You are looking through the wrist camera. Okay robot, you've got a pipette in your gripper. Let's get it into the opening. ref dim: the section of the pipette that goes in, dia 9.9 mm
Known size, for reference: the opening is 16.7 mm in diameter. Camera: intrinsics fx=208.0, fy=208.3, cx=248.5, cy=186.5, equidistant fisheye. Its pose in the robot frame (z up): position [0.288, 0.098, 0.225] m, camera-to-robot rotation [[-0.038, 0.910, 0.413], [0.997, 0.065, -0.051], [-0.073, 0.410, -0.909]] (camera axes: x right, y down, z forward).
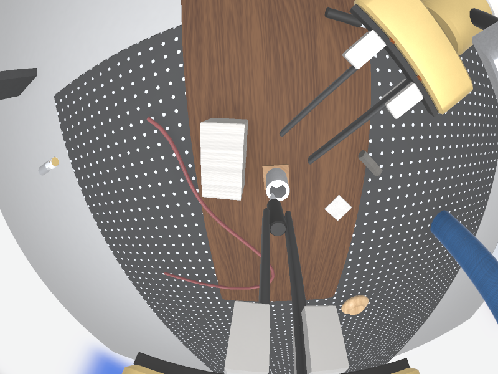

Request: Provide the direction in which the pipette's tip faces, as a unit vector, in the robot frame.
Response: [0.09, -0.03, -1.00]
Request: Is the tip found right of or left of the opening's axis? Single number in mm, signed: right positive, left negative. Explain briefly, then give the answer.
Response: Tip at [271, 193], opening at [277, 191]
Gap along the axis ≈ 1.3 mm
Pushed straight in, it lands at [271, 193]
Its miss has a component of 6.2 px left
Scale that way ≈ 1.01 px/mm
Offset = 6.2 / 1.01 = 6.1 mm
Answer: -6.1
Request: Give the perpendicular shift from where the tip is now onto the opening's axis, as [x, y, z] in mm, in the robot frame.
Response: [-2.5, 5.8, 0.0]
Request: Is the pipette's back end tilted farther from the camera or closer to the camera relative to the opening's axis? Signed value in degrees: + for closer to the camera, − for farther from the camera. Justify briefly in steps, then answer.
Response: If it were straight, the pipette would be seen about 26° from end-on
It's seen about 22° from end-on
Its back end leans 26 - 22 = 4° closer to the camera, so its tip points farther from the camera
Answer: 4
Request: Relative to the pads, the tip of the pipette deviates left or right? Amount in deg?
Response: left, 2°
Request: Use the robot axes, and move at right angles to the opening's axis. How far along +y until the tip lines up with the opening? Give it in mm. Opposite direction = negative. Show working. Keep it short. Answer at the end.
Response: Move right ≈ 6.2 mm, along [-0.17, 0.99, 0.00]
Move farther from the camera ≈ -1.5 mm, along [0.99, 0.17, 0.00]
y: 6.2 × 0.99 + -1.5 × 0.17 = 5.9 mm
Answer: 5.9
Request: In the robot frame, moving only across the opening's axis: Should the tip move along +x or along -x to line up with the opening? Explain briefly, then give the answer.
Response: Move right ≈ 6.2 mm, along [-0.17, 0.99, 0.00]
Move farther from the camera ≈ -1.5 mm, along [0.99, 0.17, 0.00]
x: 6.2 × -0.17 + -1.5 × 0.99 = -2.5 mm
Answer: -x
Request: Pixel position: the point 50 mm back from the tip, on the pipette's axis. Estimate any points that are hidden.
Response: [276, 217]
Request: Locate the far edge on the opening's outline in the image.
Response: [278, 198]
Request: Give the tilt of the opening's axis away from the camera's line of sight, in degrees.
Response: 26°
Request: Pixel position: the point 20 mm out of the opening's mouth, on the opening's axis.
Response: [279, 200]
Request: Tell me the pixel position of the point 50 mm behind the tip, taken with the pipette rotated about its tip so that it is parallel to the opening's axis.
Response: [273, 221]
